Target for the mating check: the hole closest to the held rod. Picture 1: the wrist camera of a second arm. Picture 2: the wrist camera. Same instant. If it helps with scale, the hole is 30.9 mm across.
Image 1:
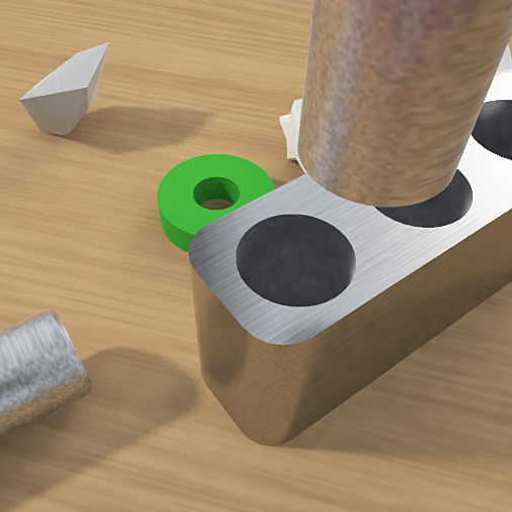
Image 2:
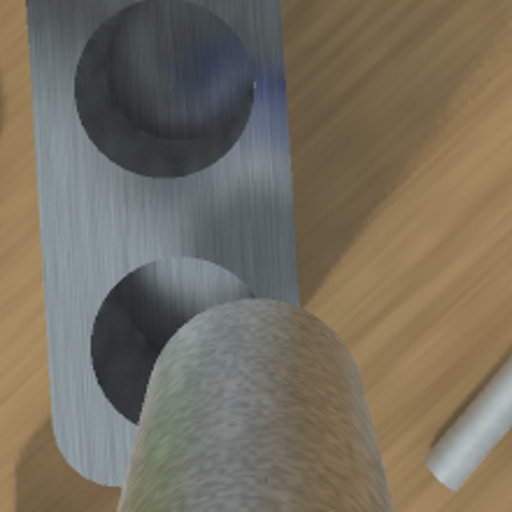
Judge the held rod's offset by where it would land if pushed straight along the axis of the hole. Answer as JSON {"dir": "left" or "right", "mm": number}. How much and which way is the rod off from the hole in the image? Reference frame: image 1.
{"dir": "right", "mm": 12.9}
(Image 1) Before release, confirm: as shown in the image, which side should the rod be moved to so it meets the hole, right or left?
Left
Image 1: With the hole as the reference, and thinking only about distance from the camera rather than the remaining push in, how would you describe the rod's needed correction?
Further from the camera
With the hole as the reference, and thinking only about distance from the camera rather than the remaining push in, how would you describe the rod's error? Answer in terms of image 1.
Closer to the camera than the target
